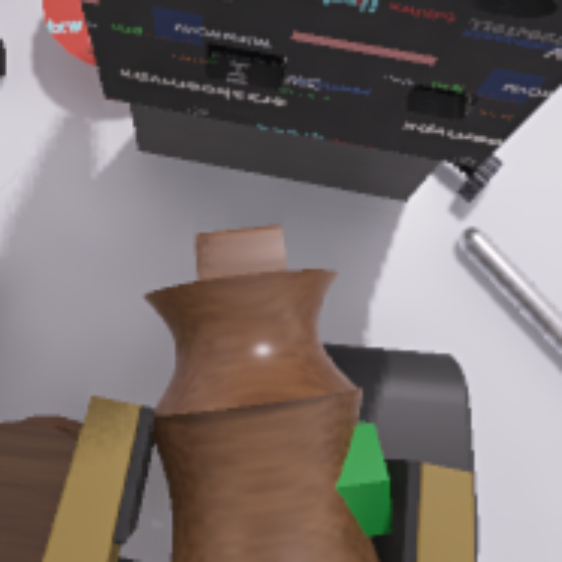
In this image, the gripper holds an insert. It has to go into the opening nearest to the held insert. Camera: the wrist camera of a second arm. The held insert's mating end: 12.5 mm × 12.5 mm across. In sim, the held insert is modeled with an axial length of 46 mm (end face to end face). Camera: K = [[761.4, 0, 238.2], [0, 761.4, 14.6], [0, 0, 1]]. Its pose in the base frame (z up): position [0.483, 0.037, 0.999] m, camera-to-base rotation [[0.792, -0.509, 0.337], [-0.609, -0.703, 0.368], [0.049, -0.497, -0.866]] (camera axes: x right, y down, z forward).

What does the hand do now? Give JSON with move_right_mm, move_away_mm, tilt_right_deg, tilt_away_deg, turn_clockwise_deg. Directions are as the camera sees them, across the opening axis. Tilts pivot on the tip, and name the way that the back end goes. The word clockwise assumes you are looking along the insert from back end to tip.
{"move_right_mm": -3.4, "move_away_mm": 1.1, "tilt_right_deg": -17, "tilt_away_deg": -4, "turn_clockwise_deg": 0}
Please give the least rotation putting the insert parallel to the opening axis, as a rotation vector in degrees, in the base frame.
[-3, 3, -17]
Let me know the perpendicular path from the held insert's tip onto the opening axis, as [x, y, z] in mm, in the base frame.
[-2.3, 2.6, -1.1]
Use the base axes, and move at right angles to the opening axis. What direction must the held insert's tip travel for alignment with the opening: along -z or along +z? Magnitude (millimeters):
-z, 1 mm
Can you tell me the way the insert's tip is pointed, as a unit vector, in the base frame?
[0.51, 0.86, 0.07]
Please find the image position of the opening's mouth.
(245, 67)
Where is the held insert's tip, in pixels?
(235, 236)
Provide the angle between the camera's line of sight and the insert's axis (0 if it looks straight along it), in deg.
81 degrees
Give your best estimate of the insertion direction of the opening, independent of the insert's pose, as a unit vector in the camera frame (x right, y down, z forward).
[0.18, -0.85, 0.50]
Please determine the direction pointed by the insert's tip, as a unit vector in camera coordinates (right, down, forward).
[-0.11, -0.90, 0.43]
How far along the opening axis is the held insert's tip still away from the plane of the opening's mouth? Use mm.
28 mm
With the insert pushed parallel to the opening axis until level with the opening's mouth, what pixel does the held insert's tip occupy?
(265, 68)
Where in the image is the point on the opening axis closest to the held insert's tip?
(213, 233)
